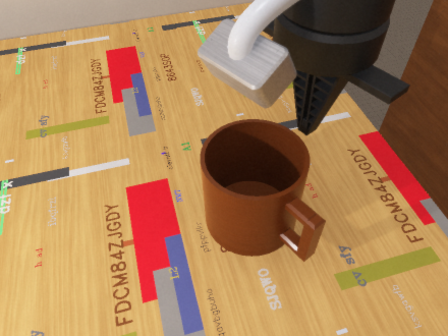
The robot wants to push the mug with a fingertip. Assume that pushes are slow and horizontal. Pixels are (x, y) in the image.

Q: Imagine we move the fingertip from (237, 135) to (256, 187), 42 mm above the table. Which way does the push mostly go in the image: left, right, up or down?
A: down

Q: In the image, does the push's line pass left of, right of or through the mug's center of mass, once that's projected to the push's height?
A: Through it

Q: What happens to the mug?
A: It slides along with almost no turn.
